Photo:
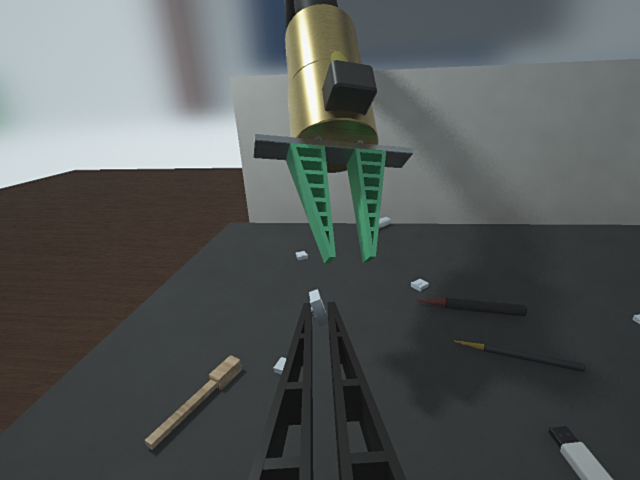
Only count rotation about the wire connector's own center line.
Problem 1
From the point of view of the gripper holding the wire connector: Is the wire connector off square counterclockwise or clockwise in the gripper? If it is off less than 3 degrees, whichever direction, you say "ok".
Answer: Counterclockwise
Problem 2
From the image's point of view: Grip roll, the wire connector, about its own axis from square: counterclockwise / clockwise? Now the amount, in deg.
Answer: Counterclockwise, 17 degrees
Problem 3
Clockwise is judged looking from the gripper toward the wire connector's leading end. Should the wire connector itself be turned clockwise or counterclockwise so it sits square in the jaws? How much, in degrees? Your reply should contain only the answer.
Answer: Clockwise, 17 degrees
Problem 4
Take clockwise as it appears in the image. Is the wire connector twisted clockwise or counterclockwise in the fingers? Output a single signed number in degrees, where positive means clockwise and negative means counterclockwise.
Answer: -17
